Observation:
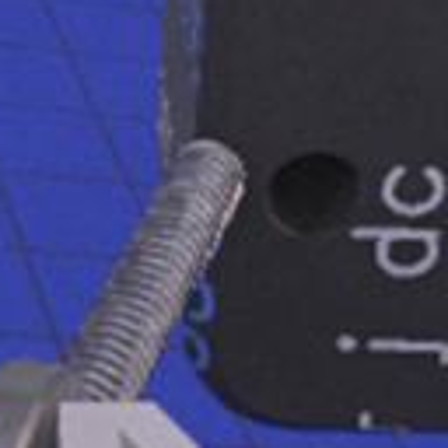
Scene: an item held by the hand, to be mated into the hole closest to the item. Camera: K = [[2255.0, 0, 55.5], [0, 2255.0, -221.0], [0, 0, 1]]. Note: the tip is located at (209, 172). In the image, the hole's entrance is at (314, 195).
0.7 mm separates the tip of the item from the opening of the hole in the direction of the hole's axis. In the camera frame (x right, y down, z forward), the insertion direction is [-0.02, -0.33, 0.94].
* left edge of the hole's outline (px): (269, 205)
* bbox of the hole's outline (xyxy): [268, 154, 360, 236]
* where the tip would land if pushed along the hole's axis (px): (208, 165)

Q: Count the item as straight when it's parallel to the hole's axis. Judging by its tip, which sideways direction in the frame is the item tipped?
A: Right

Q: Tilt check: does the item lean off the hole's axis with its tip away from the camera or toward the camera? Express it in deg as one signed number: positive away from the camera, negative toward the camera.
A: 5.5

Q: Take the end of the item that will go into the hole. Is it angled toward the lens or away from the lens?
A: Away from the lens

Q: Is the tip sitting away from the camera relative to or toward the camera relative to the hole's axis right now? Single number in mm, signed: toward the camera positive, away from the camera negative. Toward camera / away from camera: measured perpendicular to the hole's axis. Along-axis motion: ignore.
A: 3.1

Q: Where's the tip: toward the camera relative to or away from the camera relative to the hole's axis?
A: toward
